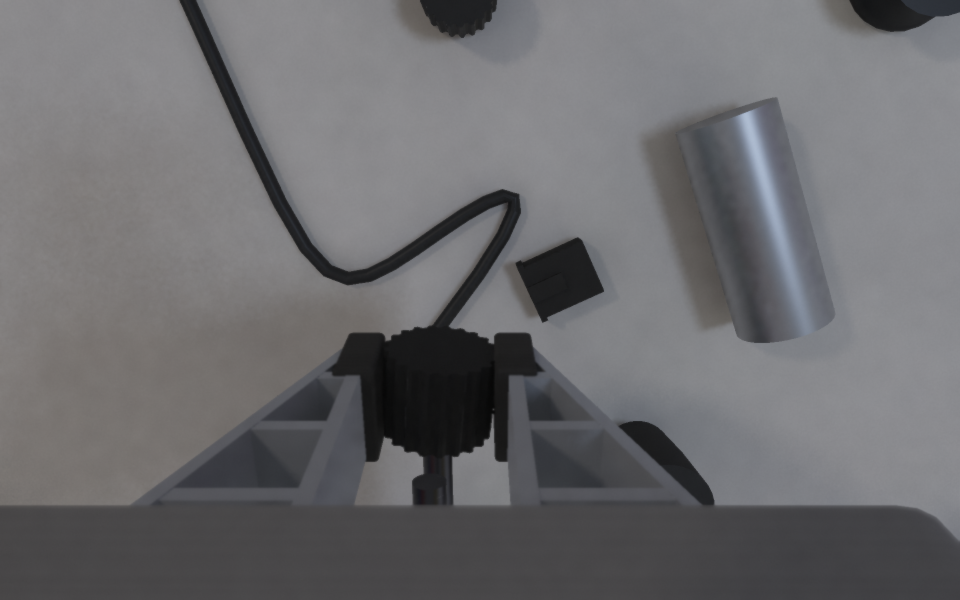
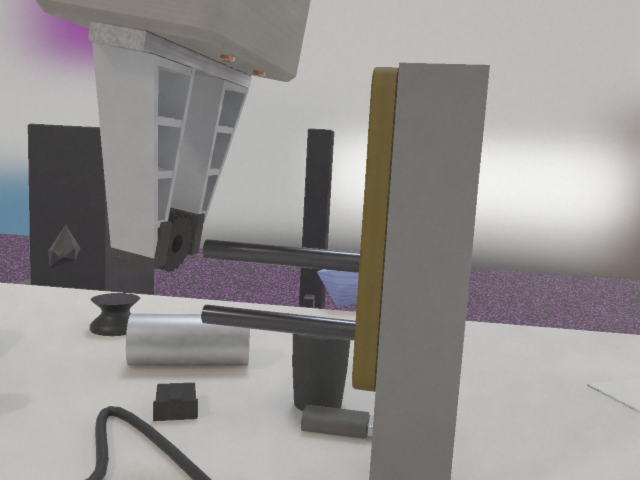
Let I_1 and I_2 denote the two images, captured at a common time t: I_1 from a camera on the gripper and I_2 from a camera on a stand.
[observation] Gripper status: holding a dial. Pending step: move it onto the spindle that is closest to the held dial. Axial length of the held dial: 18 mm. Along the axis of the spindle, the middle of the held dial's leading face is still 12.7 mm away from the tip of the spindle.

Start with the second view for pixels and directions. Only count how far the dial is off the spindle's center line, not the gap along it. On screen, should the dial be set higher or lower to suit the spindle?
lower
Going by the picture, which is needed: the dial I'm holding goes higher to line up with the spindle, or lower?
lower
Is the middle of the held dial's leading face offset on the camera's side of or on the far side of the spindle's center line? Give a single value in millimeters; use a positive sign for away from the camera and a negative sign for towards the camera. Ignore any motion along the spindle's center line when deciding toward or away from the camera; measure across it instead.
1.7
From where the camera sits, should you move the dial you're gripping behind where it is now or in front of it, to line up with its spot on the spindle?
In front
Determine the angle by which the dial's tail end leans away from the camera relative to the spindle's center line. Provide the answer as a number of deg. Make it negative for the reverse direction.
4
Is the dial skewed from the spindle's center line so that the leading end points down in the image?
Yes
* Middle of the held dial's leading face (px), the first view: (436, 426)
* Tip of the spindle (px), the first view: (429, 481)
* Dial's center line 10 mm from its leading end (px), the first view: (439, 383)
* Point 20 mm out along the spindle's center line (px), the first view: (426, 391)
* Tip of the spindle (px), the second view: (206, 248)
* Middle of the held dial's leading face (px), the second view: (177, 243)
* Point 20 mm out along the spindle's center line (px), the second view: (157, 244)
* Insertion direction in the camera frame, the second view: [0.98, 0.08, -0.19]
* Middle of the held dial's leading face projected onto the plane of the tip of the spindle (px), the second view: (208, 246)
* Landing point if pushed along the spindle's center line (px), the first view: (438, 482)
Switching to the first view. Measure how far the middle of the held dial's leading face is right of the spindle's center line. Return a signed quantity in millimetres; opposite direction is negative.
1.8
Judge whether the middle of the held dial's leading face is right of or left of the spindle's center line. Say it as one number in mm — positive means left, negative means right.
-1.8
